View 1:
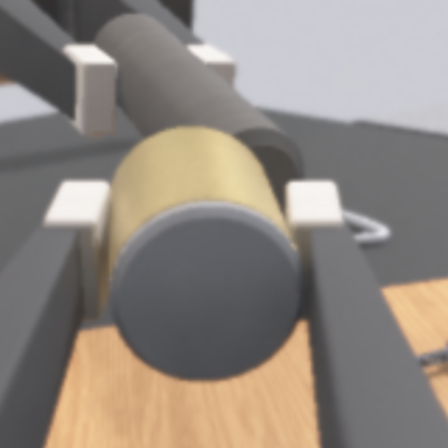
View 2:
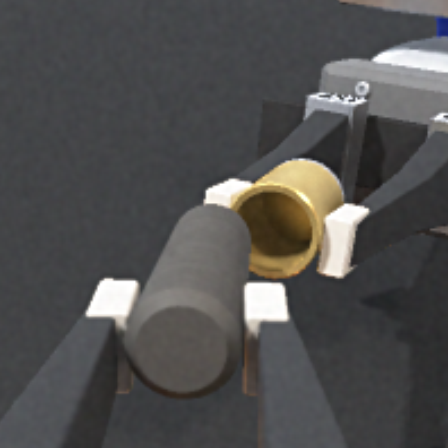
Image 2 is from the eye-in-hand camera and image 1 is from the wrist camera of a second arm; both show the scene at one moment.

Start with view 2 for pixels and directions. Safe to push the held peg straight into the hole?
No. Swing the held peg's tail end 15° left and 3° toward the bottom of the picture, pivoting on its tip. Shift the held peg 10.9 mm right. Then push it straight in.
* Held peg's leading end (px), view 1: [257, 186]
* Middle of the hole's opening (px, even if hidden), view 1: [189, 203]
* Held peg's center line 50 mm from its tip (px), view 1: [157, 81]
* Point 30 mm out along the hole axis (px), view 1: [176, 138]
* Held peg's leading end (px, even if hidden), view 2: [212, 241]
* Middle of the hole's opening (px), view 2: [271, 232]
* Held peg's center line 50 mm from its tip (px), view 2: [192, 310]
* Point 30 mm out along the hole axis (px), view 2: [231, 271]
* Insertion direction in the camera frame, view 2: [0.31, -0.38, 0.87]
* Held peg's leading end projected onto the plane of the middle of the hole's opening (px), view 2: [225, 230]
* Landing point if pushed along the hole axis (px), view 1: [266, 210]
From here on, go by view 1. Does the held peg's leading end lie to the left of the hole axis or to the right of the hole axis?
Right
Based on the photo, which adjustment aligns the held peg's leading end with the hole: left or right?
Left
